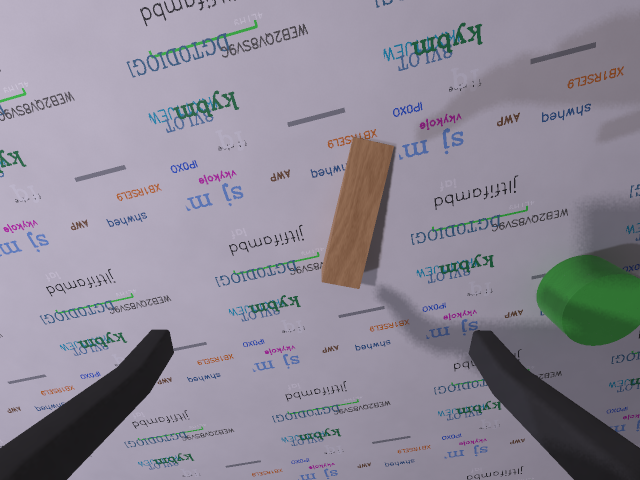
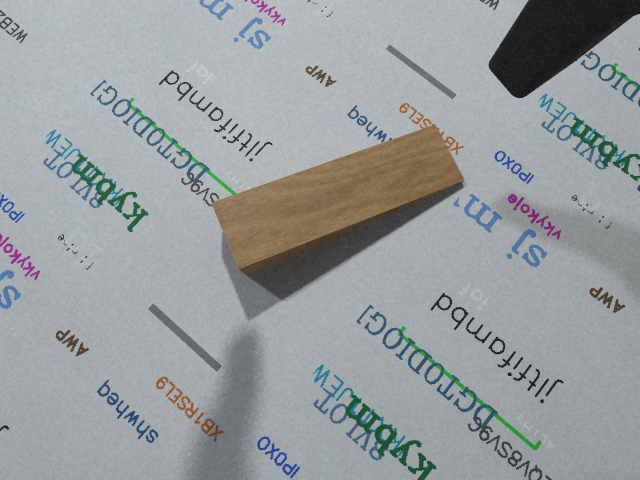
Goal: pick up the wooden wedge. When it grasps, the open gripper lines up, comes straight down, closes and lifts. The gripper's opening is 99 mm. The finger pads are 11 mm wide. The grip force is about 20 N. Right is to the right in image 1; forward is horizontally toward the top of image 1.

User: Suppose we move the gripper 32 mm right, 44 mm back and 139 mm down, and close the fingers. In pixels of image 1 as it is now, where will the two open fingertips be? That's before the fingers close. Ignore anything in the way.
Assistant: (298, 269) and (427, 269)

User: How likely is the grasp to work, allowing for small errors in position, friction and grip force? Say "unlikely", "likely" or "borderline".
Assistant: likely
